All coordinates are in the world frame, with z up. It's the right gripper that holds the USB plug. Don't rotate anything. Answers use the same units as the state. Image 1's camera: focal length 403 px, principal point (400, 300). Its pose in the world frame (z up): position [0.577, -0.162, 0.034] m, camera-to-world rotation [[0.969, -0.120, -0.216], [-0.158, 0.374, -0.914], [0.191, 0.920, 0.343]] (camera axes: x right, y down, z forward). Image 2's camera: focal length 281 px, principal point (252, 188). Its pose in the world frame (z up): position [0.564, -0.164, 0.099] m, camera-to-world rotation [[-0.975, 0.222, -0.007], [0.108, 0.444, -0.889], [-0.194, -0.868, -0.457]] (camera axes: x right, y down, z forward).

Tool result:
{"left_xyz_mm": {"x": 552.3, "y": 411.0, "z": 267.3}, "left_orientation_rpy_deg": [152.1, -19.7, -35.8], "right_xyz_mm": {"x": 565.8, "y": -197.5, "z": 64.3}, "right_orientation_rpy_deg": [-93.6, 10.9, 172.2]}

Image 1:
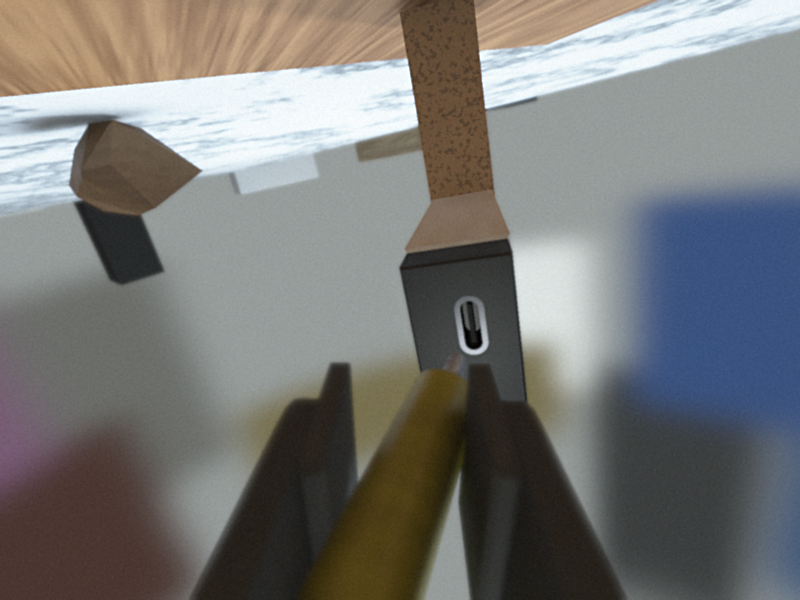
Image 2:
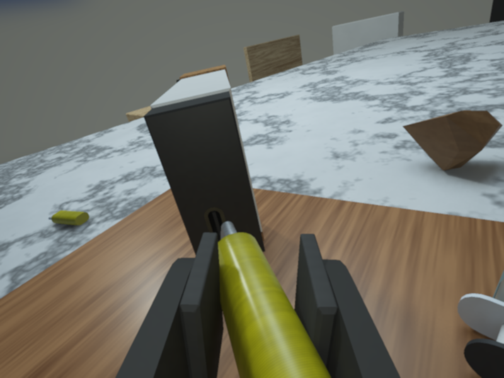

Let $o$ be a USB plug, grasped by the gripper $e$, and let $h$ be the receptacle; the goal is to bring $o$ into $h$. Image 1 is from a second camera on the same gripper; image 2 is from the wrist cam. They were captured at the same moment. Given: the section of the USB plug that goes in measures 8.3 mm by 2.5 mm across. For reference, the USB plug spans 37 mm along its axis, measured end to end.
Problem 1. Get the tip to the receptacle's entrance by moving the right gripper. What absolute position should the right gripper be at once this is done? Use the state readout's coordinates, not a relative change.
{"x": 568.5, "y": -207.4, "z": 61.4}

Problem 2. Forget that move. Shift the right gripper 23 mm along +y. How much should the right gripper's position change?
{"x": 0.0, "y": 23.0, "z": 0.0}
